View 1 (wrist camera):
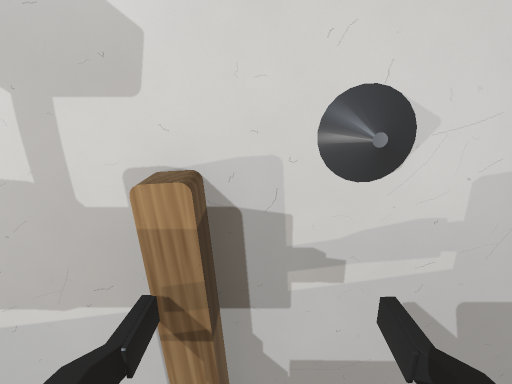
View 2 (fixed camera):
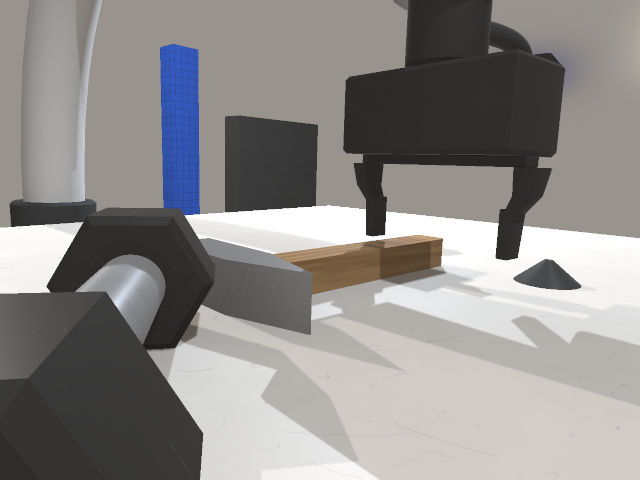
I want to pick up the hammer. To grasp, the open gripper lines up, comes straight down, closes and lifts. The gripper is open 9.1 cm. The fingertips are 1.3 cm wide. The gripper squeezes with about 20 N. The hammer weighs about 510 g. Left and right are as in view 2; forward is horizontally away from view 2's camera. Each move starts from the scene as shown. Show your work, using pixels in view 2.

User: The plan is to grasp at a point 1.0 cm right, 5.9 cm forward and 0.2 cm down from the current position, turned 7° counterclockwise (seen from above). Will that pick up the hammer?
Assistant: Open fingertips: (378, 228) and (486, 242)
Their height above the table: 2.2 cm
Way in: clear.
Between the pads: nothing. They close 0.2 cm short of it.
Answer: No.

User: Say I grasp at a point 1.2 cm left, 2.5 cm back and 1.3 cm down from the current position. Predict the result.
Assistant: Open fingertips: (363, 260) and (492, 291)
Their height above the table: 1.1 cm
Way in: a finger hits the hammer at (368, 245).
Answer: A finger hits the hammer on the way in.
